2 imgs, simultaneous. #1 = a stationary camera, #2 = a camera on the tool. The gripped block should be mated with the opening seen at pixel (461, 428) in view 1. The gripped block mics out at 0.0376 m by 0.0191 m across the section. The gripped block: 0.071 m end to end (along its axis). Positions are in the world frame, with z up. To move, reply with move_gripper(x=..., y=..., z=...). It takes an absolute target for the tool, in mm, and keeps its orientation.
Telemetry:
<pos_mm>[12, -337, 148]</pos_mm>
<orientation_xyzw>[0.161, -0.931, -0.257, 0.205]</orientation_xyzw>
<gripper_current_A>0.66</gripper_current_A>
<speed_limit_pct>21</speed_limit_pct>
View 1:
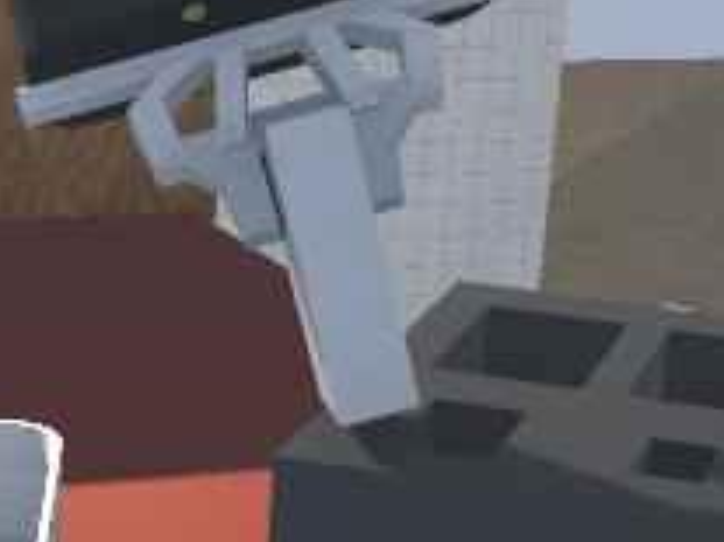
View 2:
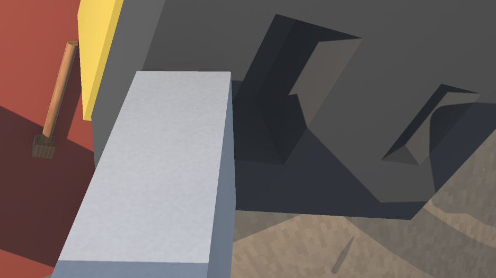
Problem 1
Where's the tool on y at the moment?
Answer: -337
